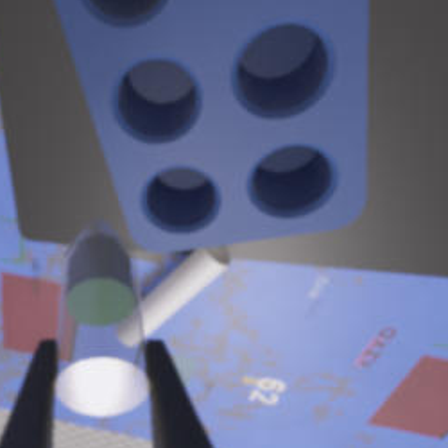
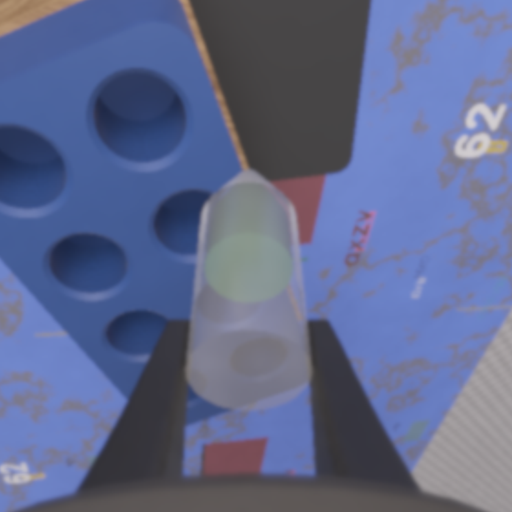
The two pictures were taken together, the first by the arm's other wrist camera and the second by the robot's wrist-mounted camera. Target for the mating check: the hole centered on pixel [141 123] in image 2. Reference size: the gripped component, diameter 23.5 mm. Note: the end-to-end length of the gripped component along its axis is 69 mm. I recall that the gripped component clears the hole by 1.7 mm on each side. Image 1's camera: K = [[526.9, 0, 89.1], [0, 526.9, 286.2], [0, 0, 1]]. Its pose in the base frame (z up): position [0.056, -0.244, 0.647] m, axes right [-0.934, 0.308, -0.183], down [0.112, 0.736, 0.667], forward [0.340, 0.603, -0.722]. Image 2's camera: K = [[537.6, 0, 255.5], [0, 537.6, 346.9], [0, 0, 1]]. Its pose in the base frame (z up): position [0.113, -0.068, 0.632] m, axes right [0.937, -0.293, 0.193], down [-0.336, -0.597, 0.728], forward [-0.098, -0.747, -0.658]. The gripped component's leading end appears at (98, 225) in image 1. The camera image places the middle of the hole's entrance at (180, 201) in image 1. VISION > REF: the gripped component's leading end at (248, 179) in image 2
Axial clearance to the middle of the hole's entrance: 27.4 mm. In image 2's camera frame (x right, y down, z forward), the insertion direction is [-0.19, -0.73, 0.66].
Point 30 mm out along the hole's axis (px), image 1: (174, 249)
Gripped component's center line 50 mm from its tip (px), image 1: (100, 332)
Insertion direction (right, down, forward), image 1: [0.18, -0.67, 0.72]
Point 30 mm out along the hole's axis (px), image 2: (147, 176)
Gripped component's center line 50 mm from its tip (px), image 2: (248, 305)
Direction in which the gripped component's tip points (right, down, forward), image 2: [-0.01, -0.74, 0.67]
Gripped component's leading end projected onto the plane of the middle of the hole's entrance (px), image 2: (232, 132)
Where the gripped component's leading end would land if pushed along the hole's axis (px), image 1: (110, 183)
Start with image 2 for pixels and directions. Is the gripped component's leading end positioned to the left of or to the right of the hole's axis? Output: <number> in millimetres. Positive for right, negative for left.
25.9
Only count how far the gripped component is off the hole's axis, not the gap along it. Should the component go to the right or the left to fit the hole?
It should go to the left.
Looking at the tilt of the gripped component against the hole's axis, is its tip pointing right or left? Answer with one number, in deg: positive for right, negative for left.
10
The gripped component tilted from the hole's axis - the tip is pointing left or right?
Right
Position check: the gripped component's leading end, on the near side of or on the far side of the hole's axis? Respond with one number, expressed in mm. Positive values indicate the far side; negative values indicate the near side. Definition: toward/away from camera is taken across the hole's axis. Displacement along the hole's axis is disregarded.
8.8
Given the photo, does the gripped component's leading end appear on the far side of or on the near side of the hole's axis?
Far side
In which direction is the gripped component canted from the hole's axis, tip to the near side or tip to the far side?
Far side
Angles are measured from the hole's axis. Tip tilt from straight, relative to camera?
2° away from the camera.
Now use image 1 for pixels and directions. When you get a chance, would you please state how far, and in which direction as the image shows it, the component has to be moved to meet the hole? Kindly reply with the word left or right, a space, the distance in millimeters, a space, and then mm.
right 27.3 mm
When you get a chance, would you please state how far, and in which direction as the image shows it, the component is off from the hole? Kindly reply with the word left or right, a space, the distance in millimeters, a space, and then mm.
left 27.3 mm
